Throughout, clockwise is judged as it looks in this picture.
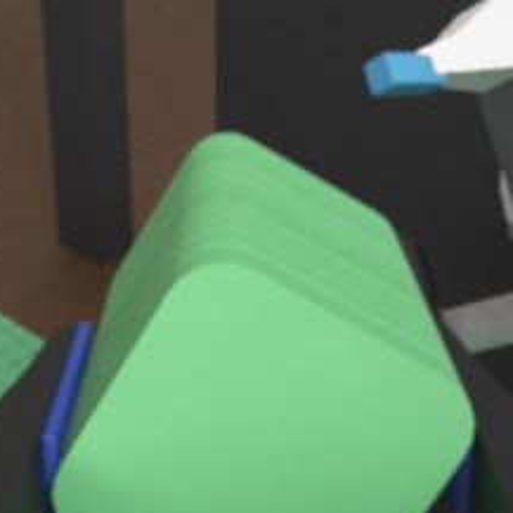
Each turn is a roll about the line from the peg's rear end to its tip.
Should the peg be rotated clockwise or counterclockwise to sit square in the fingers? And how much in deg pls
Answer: Counterclockwise, 30.7°

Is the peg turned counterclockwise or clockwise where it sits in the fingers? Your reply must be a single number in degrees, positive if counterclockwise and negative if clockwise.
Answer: -30.7
